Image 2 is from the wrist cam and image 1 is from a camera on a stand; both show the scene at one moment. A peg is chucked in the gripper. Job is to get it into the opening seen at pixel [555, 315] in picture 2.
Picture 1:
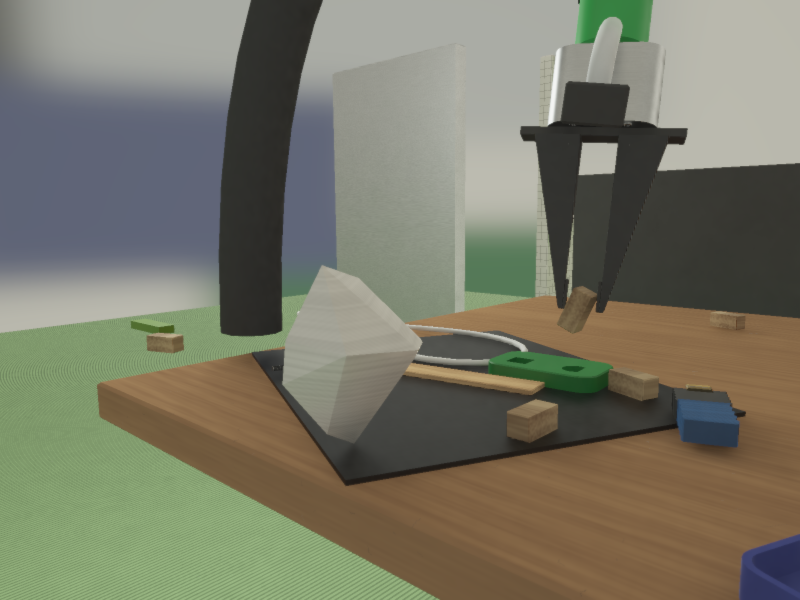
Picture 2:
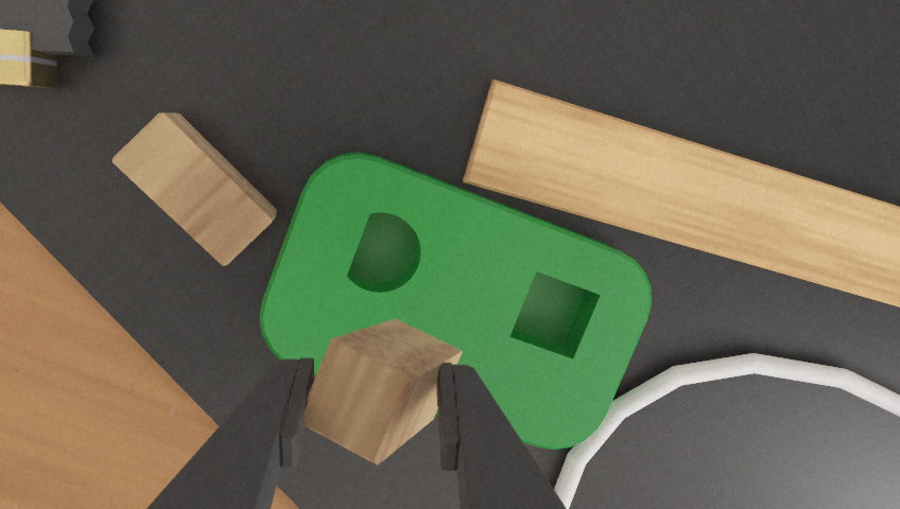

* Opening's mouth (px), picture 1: (520, 360)
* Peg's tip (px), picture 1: (568, 328)
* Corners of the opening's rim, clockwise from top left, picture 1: (505, 361), (515, 357), (535, 359), (525, 364)
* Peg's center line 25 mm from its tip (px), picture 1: (584, 296)
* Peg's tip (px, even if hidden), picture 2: (415, 368)
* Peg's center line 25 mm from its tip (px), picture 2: (362, 396)
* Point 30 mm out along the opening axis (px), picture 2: (601, 360)
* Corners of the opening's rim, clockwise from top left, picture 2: (536, 271), (600, 295), (573, 359), (509, 336)
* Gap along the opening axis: 24 mm
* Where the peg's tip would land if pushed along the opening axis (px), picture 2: (405, 330)
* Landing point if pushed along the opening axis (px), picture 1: (567, 362)
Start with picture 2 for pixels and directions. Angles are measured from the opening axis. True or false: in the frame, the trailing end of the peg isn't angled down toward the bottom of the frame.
True
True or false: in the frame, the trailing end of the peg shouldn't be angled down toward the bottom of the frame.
False
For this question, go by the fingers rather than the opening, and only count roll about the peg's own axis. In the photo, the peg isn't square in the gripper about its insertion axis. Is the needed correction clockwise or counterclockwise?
Counterclockwise
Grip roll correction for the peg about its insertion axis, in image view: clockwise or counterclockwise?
counterclockwise
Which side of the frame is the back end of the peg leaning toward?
Left
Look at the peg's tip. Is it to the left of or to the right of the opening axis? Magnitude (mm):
Left, 32 mm
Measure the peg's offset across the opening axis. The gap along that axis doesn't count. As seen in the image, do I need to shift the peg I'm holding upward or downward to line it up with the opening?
upward
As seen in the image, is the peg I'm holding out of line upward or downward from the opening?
downward
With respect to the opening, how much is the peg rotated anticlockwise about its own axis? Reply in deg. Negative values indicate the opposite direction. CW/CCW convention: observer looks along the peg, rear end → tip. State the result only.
-1
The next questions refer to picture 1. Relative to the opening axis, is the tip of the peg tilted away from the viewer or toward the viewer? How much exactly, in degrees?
Away, 11°
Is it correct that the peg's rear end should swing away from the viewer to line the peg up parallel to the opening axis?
Yes
